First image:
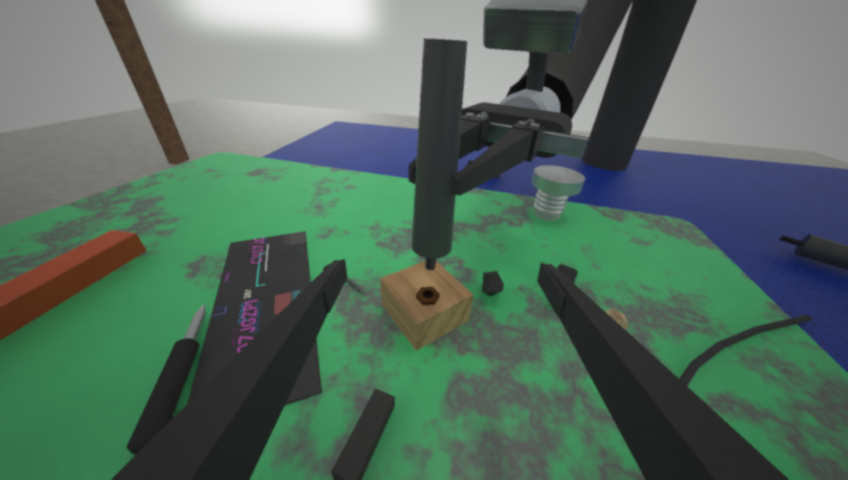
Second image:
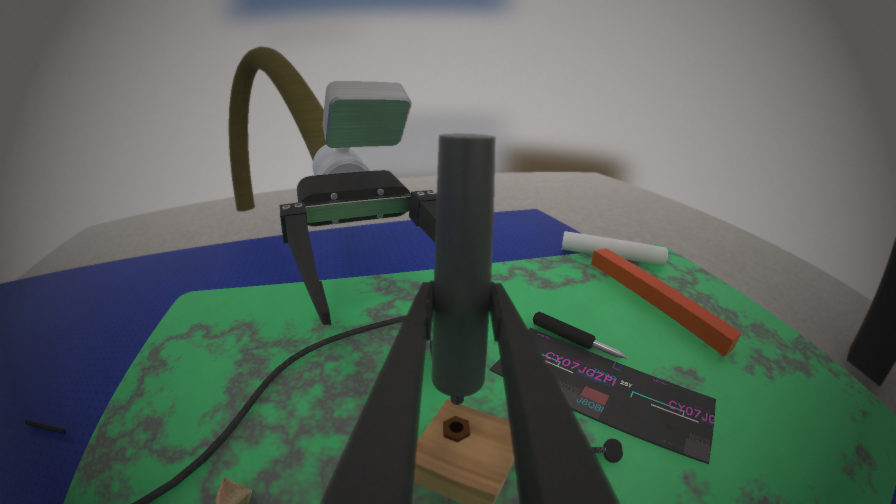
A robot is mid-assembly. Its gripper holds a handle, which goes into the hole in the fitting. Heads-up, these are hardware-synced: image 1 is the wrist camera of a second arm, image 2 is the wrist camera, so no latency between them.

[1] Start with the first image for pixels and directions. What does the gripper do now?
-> It's lined up and straight, so slide it straight in.
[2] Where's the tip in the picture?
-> (430, 267)
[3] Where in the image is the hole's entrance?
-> (427, 294)
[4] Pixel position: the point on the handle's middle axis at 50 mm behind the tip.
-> (435, 184)
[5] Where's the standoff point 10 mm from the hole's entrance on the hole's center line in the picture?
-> (428, 281)
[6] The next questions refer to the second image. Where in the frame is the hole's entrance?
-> (456, 427)
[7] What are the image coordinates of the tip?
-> (457, 400)
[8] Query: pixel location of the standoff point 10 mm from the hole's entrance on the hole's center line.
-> (457, 414)
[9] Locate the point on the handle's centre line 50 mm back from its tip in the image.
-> (461, 305)
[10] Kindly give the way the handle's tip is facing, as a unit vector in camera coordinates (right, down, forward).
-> [-0.01, 0.91, 0.41]
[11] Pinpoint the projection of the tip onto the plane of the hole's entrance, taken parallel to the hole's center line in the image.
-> (455, 427)
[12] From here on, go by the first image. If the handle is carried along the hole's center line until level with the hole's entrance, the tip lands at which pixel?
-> (428, 294)
